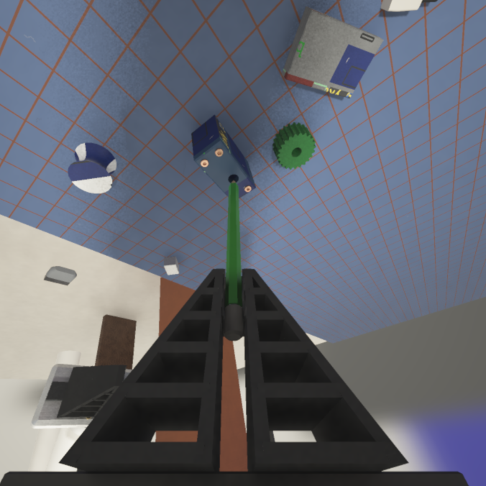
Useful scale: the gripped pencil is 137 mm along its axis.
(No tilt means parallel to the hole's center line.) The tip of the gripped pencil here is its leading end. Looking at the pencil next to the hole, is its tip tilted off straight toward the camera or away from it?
Its tip is tilted off away from the camera.
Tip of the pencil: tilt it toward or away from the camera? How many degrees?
Toward, 14°
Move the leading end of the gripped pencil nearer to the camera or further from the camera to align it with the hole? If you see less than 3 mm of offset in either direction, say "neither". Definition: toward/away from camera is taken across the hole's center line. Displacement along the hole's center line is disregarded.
neither
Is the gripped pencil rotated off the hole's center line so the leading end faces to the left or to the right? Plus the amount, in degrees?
6° right
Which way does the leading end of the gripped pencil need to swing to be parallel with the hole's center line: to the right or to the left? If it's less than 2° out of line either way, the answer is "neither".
Left
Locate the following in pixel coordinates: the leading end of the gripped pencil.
[233, 180]
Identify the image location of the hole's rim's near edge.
[232, 174]
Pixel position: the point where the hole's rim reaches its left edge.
[228, 180]
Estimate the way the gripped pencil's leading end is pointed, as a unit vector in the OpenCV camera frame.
[0.00, -0.68, 0.74]
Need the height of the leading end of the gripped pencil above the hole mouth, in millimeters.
0.2
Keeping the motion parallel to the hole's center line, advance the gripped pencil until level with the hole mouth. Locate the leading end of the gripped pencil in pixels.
[233, 180]
